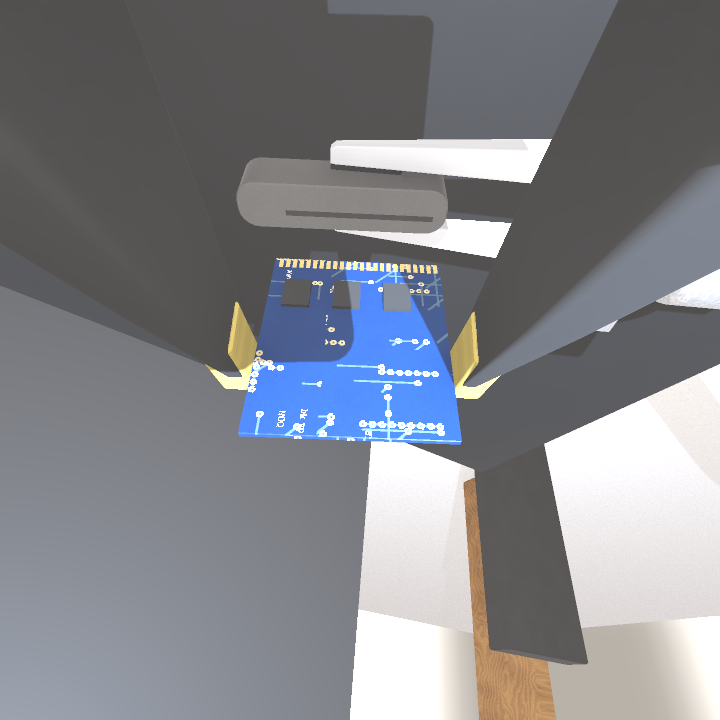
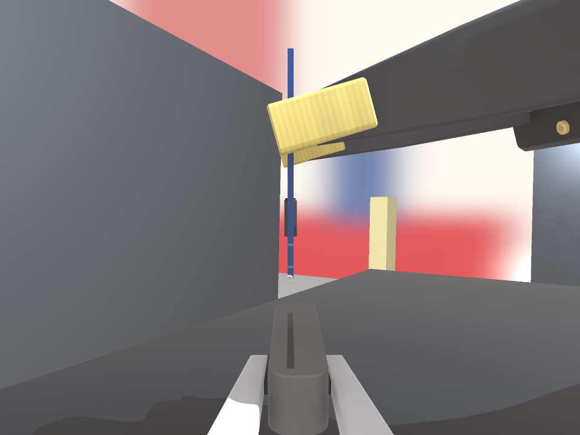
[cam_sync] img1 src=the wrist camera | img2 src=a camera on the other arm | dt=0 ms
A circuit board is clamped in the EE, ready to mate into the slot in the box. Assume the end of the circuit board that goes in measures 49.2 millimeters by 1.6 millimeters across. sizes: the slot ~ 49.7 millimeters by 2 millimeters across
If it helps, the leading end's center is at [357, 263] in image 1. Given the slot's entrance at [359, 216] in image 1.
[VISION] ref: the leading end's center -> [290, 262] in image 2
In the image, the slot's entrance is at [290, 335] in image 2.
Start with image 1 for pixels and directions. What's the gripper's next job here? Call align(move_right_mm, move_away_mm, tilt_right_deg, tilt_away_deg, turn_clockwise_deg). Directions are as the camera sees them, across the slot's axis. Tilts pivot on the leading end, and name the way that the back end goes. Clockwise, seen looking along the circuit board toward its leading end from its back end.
align(0.0, 0.0, 0, 0, 0)

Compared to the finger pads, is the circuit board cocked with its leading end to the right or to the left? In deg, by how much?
0.0 degrees

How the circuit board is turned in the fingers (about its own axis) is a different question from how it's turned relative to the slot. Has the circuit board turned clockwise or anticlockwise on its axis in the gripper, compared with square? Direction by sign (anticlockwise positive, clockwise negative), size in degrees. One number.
0.0
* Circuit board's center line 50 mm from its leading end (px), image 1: [351, 403]
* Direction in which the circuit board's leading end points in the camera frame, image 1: [0.02, -0.79, 0.61]
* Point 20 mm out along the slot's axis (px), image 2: [290, 275]
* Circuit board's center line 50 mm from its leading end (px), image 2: [290, 104]
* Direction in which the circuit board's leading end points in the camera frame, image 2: [0.00, 1.00, 0.07]
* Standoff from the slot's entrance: 24.3 mm
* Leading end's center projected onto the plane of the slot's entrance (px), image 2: [290, 335]
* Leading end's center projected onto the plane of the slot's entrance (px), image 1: [359, 216]
